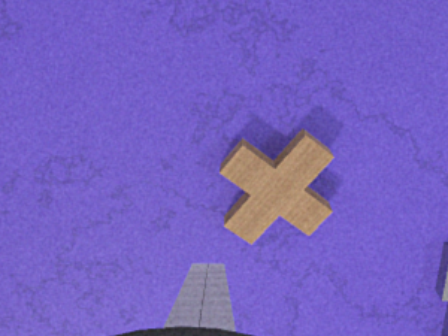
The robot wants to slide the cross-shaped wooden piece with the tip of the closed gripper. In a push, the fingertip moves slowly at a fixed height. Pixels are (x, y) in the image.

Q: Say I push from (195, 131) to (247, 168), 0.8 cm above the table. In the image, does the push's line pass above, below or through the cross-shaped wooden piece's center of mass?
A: Through it

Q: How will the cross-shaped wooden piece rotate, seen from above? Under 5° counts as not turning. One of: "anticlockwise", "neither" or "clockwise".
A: neither
